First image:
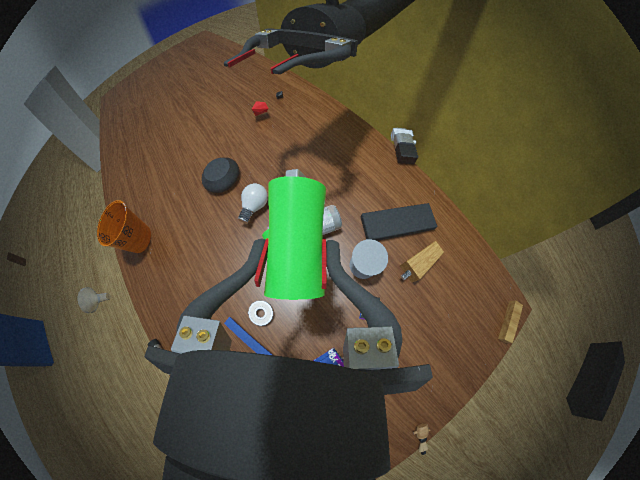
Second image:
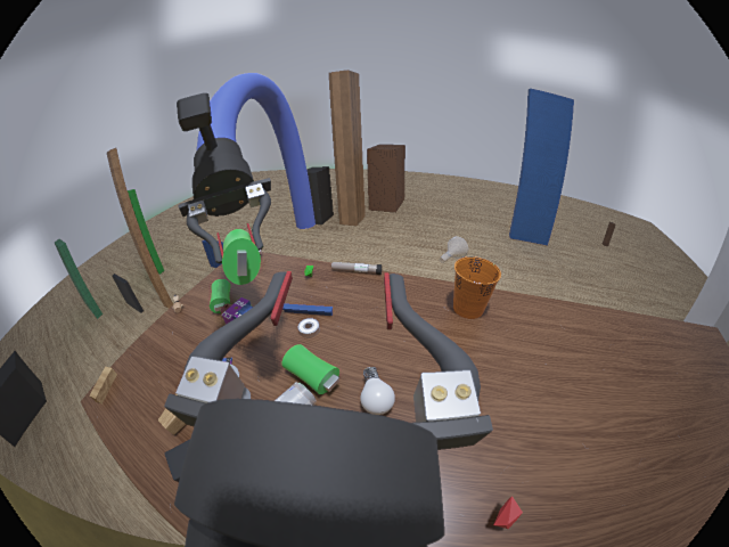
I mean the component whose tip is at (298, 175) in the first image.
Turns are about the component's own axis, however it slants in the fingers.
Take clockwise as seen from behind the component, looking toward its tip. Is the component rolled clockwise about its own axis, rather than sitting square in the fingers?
No
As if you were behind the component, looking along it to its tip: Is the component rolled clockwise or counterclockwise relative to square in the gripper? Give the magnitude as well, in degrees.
Counterclockwise, 17°
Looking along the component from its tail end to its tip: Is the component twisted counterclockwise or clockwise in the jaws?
Counterclockwise
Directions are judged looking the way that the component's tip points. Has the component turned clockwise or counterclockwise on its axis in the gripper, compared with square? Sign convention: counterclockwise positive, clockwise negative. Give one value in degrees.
17
